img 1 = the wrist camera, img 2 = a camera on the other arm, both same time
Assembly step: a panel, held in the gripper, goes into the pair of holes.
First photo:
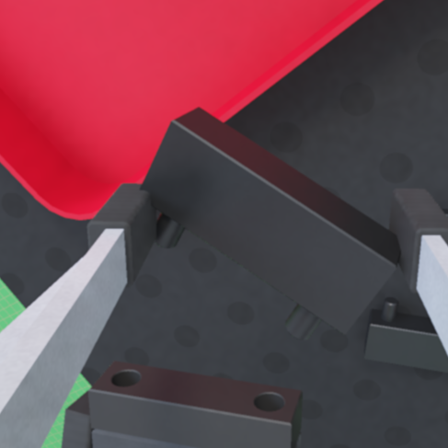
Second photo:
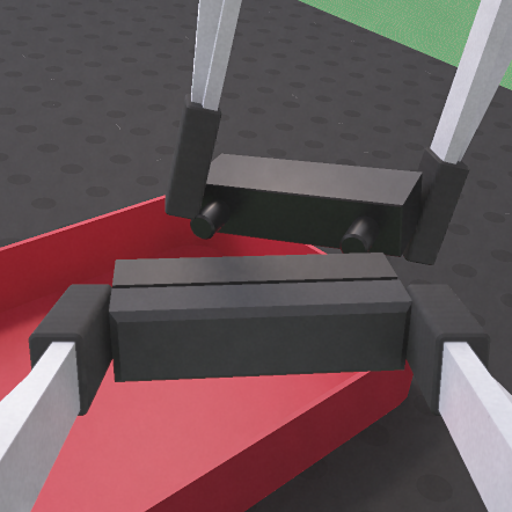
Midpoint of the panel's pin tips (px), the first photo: [229, 284]
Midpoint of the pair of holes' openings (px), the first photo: [195, 389]
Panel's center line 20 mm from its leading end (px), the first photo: [265, 224]
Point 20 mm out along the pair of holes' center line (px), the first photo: [194, 321]
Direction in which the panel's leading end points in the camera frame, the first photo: [-0.45, 0.75, 0.48]
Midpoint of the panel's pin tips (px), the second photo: [274, 237]
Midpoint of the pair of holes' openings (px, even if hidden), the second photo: [250, 287]
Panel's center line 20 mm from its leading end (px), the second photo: [302, 204]
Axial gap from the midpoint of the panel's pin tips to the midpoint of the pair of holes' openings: 31 mm
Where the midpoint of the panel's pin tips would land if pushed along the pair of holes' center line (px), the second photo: [292, 293]
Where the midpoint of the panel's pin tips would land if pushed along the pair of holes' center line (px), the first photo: [229, 391]

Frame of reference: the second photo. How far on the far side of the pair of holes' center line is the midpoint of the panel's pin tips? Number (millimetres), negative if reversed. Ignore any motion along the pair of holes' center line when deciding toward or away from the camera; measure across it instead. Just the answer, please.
4

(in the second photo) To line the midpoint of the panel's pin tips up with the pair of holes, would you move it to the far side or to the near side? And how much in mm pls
4 mm to the near side

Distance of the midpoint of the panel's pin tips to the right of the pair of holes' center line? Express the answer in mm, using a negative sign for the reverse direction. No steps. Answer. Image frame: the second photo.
8

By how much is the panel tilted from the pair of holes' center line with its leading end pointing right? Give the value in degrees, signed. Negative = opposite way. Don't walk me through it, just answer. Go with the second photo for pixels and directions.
-29

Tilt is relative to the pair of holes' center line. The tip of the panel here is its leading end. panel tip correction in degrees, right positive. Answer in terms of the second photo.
29

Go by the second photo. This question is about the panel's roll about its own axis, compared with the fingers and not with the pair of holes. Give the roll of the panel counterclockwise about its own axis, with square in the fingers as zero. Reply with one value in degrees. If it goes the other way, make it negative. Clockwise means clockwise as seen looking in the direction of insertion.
-20

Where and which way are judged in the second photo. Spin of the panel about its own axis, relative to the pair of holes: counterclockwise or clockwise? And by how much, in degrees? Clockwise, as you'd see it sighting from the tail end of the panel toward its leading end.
4° clockwise

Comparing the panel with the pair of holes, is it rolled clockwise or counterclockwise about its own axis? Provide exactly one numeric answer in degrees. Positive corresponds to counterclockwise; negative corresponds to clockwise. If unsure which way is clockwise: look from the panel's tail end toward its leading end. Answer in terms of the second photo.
-4

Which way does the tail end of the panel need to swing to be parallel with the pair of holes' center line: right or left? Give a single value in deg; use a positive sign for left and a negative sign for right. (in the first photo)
25

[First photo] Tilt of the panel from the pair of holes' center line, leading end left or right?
Left
